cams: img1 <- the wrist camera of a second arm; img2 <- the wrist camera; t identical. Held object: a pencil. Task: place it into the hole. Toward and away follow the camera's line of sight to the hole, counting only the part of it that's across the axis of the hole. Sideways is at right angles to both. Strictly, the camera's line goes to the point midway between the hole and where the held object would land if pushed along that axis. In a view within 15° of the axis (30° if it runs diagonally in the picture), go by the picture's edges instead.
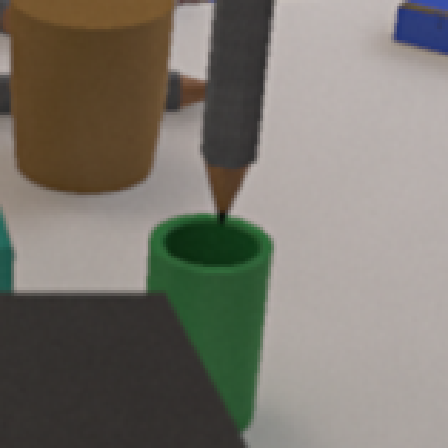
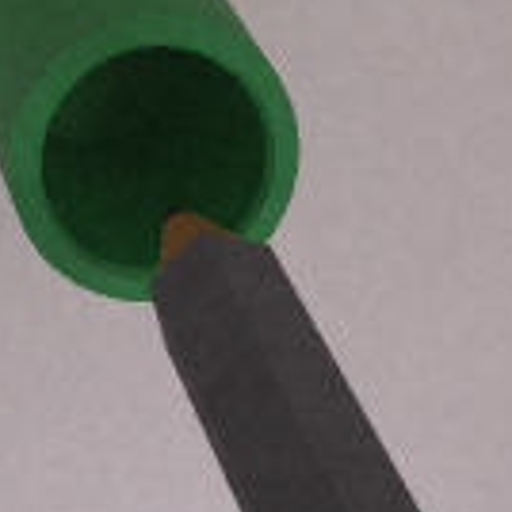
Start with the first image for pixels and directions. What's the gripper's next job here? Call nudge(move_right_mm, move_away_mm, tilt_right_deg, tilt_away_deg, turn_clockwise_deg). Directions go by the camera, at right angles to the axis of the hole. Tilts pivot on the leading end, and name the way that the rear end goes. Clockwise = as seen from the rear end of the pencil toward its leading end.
nudge(-1.5, -1.5, 0, 0, 0)
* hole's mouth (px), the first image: [211, 242]
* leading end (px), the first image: [221, 223]
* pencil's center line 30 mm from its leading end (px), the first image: [237, 67]
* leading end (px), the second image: [173, 210]
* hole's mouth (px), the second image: [157, 166]
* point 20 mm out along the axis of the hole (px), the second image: [226, 296]
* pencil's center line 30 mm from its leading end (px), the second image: [282, 424]
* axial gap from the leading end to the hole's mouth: 3 mm
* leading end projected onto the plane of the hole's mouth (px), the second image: [163, 191]
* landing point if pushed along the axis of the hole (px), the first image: [219, 238]
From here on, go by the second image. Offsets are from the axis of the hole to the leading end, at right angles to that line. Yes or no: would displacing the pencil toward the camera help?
Yes
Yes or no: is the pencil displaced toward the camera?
No
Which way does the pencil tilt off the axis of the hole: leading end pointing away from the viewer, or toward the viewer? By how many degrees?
0°
